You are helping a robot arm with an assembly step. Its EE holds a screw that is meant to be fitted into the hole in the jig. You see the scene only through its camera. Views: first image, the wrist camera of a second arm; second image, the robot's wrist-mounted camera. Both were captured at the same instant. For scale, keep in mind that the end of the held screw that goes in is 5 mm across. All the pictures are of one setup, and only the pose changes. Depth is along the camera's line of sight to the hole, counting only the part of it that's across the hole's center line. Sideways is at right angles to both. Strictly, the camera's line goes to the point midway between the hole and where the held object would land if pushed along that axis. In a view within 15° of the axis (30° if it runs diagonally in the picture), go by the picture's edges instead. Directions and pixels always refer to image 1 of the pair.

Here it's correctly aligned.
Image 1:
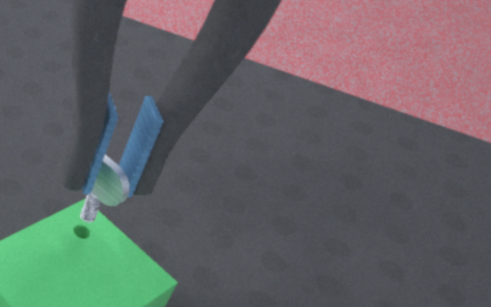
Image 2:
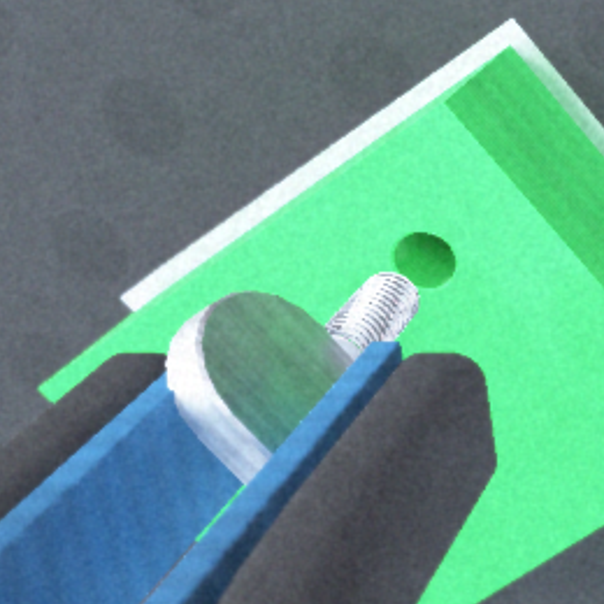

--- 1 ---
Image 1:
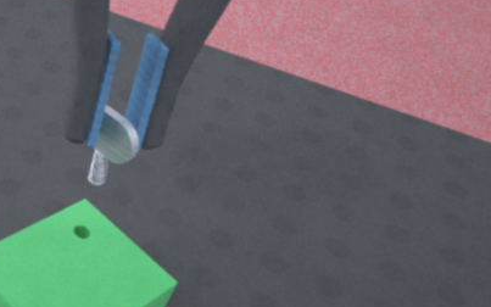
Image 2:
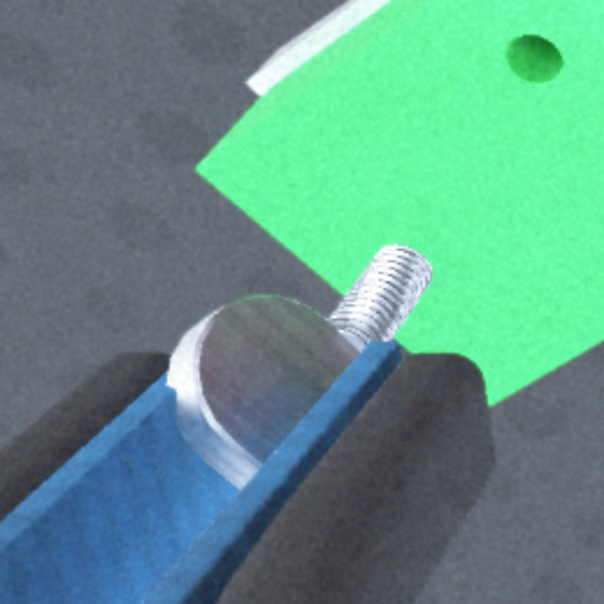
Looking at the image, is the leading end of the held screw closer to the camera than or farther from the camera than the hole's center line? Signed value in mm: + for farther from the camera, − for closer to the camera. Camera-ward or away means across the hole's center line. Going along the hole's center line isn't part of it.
-5.8

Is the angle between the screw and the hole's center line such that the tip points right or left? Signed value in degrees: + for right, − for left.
4

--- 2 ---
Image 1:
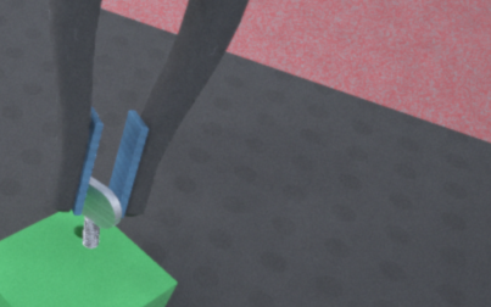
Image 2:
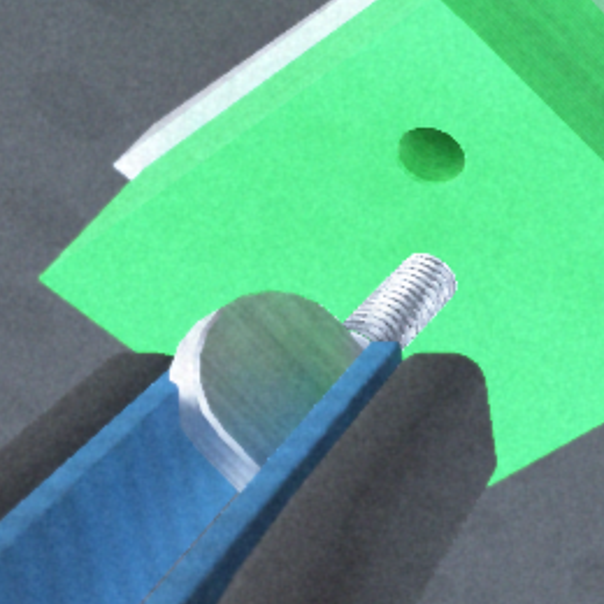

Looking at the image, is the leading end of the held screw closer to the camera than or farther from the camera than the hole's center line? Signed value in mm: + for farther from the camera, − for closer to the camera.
-8.2

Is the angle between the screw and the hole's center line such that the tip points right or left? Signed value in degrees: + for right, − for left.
11
